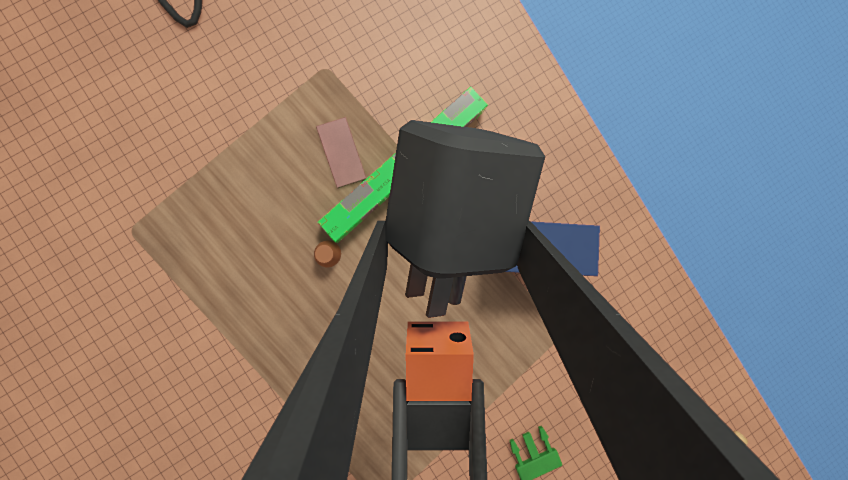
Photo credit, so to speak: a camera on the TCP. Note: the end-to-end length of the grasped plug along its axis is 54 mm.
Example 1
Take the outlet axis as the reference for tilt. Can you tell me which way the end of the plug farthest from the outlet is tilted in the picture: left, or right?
Right
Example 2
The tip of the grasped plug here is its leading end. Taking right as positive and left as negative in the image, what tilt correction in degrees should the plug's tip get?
10°
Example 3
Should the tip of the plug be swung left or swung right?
It should be swung right.
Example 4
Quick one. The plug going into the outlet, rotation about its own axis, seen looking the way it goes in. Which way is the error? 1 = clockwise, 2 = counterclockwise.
2
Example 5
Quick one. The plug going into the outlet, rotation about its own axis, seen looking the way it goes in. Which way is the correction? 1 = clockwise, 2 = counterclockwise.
1
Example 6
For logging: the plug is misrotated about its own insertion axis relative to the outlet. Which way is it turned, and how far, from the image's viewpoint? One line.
counterclockwise 31 degrees
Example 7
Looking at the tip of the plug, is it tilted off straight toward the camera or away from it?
Toward
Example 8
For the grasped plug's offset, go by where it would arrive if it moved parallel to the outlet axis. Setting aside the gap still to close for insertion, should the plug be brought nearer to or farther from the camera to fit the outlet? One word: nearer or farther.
nearer
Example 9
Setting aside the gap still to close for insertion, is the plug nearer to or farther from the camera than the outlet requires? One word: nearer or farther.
farther
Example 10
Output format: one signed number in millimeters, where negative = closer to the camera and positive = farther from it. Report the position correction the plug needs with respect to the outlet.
-6
